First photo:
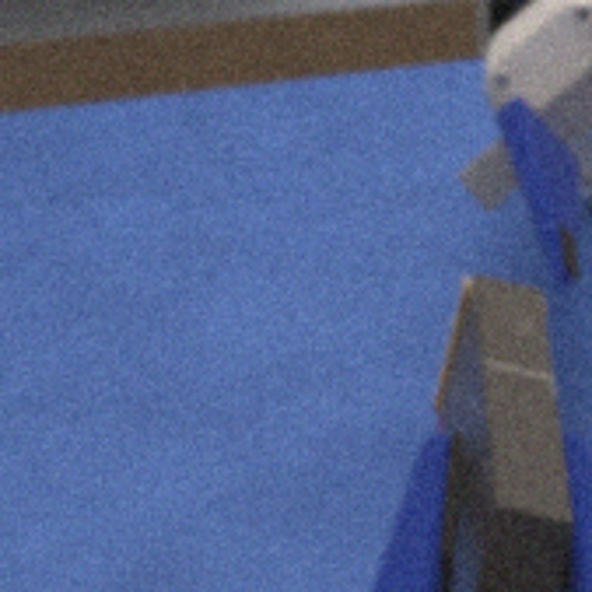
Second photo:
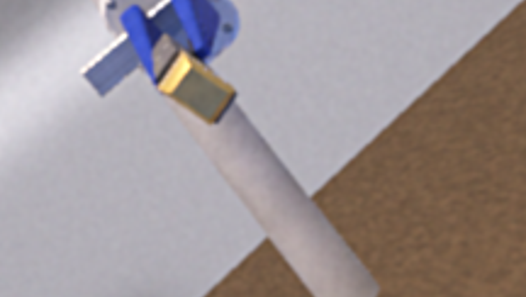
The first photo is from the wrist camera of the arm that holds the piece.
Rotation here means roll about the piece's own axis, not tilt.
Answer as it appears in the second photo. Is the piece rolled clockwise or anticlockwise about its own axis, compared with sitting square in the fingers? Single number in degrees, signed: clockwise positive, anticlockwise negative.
-15
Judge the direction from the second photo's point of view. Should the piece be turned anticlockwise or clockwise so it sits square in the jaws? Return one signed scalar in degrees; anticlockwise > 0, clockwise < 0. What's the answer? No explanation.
-15
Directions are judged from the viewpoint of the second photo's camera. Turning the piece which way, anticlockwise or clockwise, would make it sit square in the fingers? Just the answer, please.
Clockwise
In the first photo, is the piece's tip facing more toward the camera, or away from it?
Away
